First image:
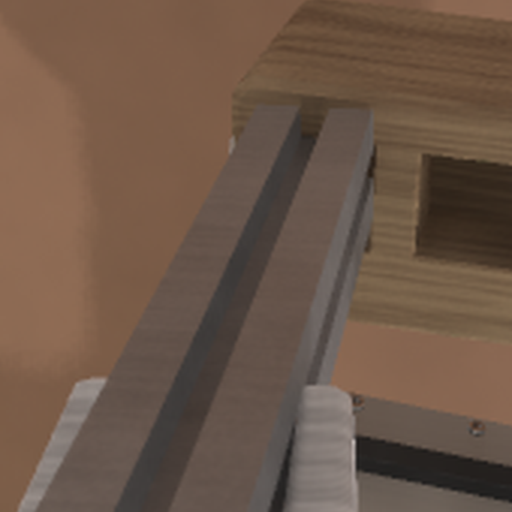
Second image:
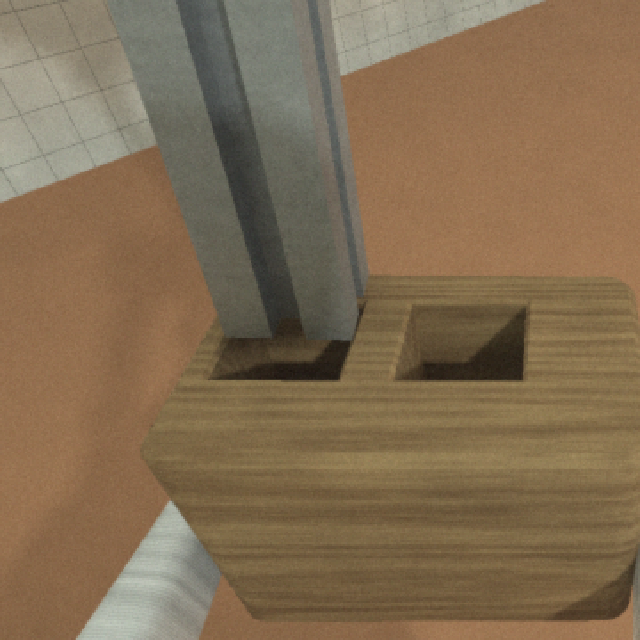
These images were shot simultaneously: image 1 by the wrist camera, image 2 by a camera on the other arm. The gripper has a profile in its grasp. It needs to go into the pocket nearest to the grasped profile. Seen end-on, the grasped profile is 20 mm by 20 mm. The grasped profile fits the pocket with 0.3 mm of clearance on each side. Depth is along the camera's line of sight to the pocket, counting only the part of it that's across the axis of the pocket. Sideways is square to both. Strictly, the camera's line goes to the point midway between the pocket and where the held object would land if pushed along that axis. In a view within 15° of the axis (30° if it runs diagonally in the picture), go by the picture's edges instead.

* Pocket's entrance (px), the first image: x=314, y=193
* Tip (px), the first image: x=317, y=161
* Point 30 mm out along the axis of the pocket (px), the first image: x=271, y=274
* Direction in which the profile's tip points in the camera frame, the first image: [0.08, -0.57, 0.82]
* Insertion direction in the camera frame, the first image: [0.15, -0.58, 0.80]
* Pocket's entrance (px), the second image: x=289, y=336
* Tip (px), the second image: x=302, y=303
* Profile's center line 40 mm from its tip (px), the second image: x=242, y=49
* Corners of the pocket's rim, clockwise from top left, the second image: x=247, y=300, x=363, y=300, x=336, y=378, x=205, y=377
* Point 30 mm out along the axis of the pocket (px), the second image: x=225, y=162
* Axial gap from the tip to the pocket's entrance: 2 mm
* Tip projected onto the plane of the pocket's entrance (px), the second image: x=304, y=311
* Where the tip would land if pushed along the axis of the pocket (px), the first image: x=319, y=157
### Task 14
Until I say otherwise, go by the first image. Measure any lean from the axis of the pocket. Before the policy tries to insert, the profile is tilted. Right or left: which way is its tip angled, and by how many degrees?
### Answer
Left, 3 degrees
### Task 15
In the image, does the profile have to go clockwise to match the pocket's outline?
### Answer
Yes.
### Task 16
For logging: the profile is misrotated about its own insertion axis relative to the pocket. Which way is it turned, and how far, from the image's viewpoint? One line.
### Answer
counterclockwise 3 degrees
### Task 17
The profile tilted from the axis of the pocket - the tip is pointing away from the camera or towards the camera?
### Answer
Away
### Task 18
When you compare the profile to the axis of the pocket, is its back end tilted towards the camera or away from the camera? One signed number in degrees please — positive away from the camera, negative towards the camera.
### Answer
-3
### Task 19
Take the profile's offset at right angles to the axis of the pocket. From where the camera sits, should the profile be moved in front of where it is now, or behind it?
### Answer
behind
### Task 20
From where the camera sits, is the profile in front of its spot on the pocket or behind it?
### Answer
in front
